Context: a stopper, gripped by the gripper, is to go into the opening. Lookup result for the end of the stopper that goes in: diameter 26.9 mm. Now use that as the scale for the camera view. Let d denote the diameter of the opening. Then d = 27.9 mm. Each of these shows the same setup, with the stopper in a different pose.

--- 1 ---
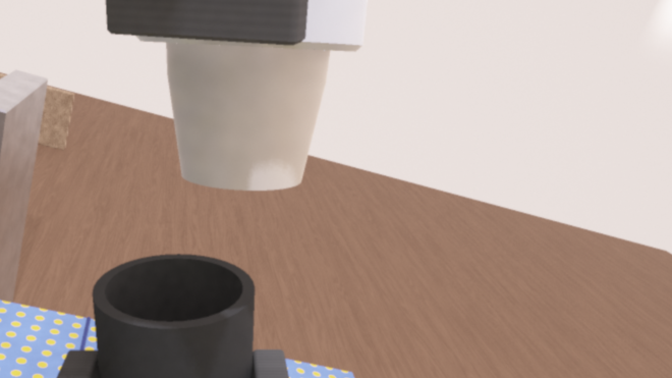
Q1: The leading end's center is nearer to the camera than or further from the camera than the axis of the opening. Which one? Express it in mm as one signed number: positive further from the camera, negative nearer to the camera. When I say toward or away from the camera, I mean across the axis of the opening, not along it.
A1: -6.0

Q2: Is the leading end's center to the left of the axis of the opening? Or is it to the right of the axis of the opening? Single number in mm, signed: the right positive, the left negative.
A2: 12.8

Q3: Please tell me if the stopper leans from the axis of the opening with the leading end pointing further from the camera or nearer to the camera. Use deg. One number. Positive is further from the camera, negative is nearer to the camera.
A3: -6

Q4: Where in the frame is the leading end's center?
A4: (241, 177)

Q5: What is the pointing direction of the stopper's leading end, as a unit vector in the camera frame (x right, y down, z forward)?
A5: [-0.05, 0.95, 0.32]

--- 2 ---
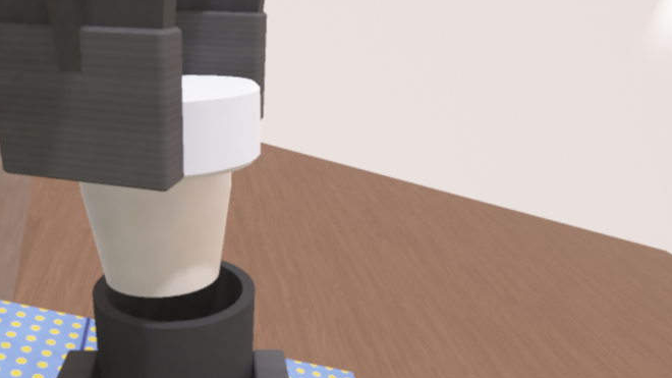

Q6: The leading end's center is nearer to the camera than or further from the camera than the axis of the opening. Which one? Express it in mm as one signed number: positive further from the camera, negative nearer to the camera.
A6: -5.4

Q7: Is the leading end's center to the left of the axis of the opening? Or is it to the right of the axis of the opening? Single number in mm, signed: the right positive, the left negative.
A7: -2.2

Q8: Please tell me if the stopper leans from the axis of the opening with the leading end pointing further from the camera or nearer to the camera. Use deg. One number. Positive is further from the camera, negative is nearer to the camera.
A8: -4

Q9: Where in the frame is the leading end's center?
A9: (163, 273)

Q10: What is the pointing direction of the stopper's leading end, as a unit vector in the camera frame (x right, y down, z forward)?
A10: [0.02, 0.94, 0.35]

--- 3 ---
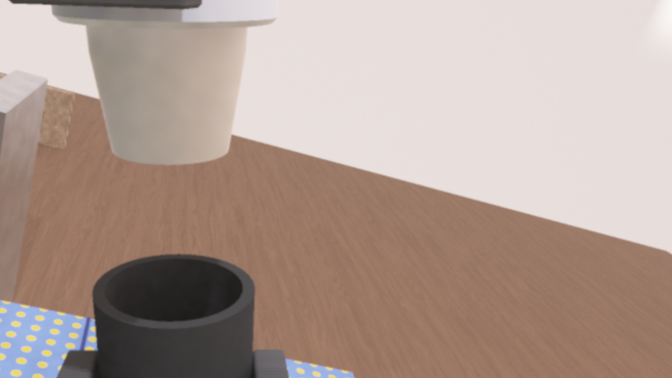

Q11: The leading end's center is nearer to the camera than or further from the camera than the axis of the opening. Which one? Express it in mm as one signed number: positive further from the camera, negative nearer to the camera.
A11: 0.0

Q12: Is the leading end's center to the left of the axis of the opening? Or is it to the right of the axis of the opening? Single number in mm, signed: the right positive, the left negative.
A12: 0.0

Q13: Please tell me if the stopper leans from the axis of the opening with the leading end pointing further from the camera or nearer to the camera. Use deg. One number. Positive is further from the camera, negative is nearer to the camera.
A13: 0

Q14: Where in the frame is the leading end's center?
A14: (170, 148)

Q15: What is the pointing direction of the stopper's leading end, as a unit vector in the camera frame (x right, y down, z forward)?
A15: [-0.02, 0.91, 0.41]

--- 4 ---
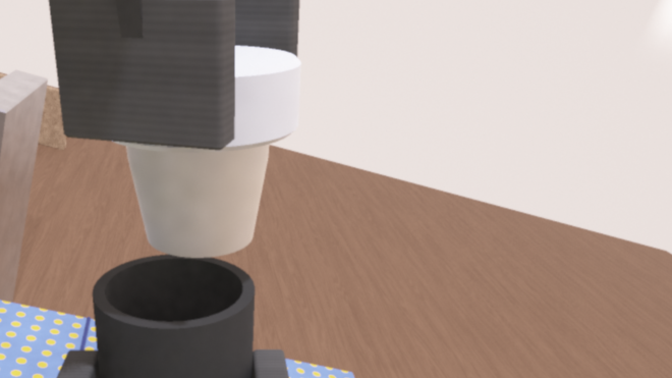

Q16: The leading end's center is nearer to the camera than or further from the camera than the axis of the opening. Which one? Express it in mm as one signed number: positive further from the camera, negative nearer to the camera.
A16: 4.0

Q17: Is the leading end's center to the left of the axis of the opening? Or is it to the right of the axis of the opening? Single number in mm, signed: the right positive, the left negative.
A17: 5.4

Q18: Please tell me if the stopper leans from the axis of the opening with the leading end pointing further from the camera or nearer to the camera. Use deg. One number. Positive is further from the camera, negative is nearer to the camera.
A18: 0

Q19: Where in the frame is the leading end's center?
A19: (200, 235)

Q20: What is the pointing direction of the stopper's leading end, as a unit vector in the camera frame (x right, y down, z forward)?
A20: [0.00, 0.91, 0.42]

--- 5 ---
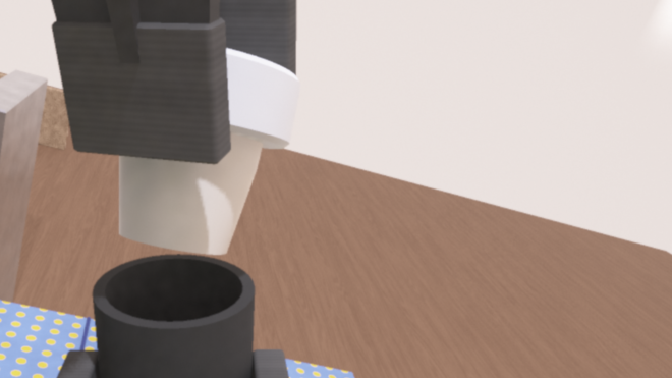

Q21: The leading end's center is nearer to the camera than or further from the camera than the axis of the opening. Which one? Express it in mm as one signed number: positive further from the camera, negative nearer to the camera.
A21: 0.4

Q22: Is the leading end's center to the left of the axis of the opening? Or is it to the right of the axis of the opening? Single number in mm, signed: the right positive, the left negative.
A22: 0.0

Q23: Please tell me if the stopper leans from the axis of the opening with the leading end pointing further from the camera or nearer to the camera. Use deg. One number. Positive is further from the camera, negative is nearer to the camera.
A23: -17

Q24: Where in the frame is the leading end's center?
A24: (173, 242)

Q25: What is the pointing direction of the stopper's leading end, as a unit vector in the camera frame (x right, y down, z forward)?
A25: [-0.19, 0.98, 0.11]

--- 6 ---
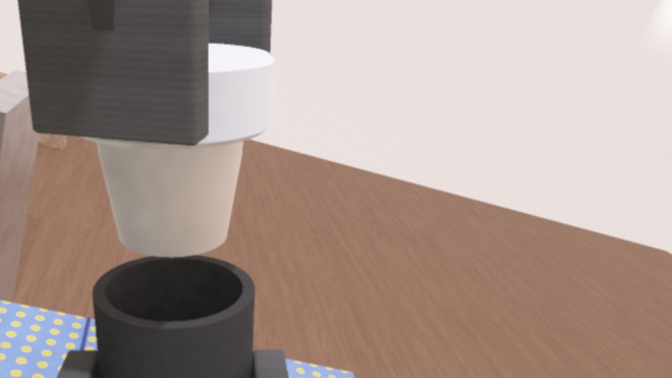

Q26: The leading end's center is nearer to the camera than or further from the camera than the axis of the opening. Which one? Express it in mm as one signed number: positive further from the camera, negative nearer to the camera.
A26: 2.8

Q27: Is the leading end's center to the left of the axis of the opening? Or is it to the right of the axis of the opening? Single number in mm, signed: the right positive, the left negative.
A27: 0.0

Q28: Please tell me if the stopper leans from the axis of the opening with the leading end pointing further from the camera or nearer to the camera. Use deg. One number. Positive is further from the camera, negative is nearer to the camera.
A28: 0

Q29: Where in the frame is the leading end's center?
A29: (173, 235)

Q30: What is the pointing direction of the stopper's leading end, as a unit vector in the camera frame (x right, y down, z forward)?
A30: [-0.02, 0.91, 0.41]

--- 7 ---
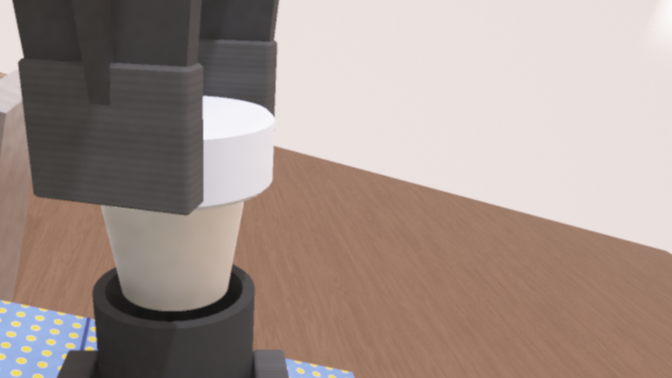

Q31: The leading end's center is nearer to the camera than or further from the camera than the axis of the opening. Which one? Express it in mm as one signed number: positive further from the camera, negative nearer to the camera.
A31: 0.0

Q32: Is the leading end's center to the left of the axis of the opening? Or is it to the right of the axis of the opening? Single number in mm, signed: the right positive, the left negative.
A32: 0.2

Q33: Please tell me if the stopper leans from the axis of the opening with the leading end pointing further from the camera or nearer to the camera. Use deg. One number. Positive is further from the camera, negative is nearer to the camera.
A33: -1

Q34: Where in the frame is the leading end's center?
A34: (175, 285)

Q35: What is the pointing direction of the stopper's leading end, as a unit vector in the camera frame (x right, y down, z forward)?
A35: [-0.01, 0.92, 0.40]
